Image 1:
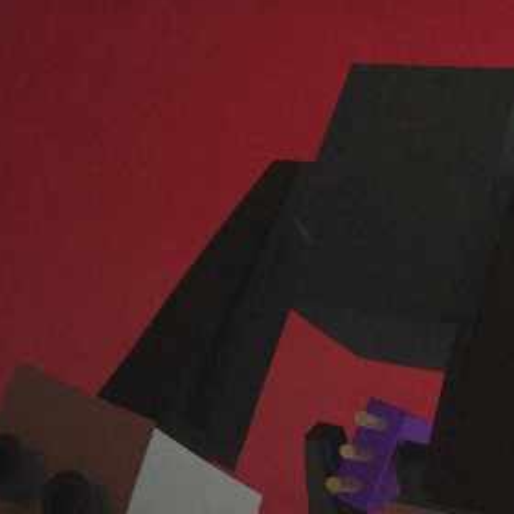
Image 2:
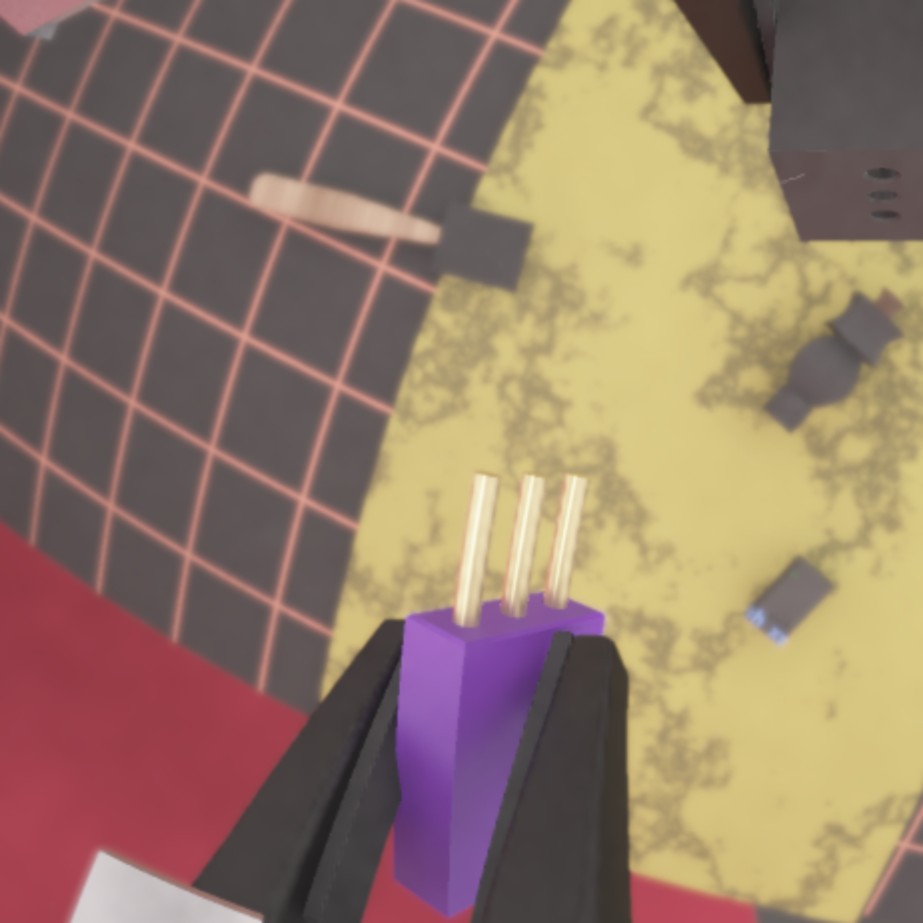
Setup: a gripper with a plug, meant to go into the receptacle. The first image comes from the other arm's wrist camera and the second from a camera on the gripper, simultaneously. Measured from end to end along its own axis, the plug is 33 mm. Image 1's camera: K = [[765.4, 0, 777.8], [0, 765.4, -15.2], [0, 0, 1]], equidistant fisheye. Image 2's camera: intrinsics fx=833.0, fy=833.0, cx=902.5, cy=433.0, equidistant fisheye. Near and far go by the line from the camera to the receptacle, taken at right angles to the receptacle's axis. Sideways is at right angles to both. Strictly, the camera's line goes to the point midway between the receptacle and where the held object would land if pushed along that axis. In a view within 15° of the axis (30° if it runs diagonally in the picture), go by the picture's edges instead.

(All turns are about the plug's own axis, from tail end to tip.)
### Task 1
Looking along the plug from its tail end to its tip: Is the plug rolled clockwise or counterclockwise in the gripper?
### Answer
counterclockwise
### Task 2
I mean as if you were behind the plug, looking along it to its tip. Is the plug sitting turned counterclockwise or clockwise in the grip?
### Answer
counterclockwise
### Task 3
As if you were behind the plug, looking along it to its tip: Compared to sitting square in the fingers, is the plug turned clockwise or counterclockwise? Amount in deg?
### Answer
counterclockwise, 16 degrees
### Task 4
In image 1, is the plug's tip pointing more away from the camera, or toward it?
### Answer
toward
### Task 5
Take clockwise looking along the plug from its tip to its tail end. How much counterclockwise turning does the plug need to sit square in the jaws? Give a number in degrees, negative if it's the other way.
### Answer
16
